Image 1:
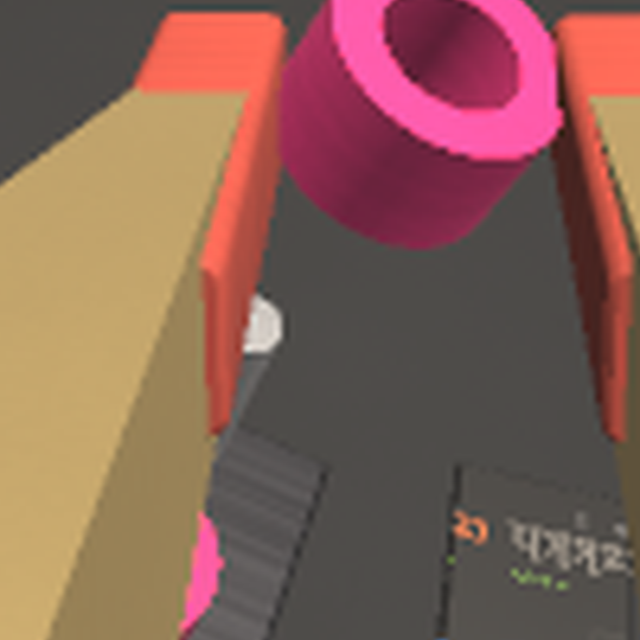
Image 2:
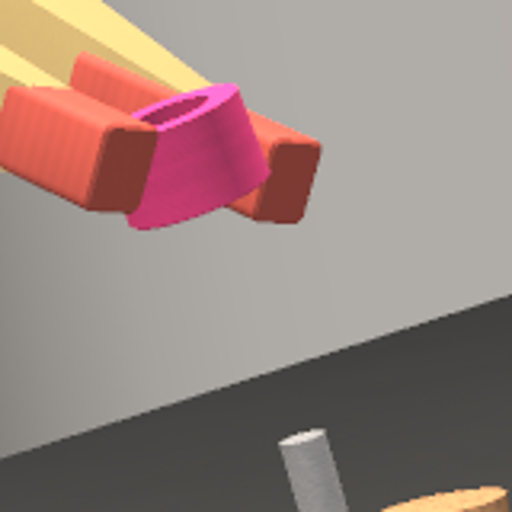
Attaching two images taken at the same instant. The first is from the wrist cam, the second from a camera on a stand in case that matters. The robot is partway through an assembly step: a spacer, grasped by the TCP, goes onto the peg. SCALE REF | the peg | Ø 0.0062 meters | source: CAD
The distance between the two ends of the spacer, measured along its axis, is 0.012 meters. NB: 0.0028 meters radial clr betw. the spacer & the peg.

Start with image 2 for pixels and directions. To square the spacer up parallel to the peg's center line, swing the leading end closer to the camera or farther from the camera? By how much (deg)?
5° closer

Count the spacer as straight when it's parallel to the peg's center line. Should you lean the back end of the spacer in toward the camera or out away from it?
away

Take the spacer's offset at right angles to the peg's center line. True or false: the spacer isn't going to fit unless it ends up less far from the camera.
True

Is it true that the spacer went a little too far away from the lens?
Yes

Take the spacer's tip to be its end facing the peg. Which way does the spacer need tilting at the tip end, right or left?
Left

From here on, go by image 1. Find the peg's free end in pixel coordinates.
(251, 323)

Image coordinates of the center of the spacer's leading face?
(382, 143)

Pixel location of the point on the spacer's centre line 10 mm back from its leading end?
(438, 67)

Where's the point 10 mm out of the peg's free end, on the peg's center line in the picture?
(279, 265)

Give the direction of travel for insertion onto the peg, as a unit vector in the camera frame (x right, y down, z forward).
[-0.32, 0.69, 0.65]

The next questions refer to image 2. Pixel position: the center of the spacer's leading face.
(200, 199)

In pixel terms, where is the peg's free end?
(302, 437)

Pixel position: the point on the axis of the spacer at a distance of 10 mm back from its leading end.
(173, 130)

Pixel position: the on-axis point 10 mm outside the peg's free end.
(281, 365)

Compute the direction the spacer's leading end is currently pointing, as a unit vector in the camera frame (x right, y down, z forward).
[0.34, 0.92, 0.18]

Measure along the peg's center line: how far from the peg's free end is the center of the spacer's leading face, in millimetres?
34.0 mm

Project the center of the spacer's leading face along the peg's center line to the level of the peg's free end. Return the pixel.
(271, 444)

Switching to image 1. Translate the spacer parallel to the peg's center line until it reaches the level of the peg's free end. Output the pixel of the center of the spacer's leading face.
(267, 363)
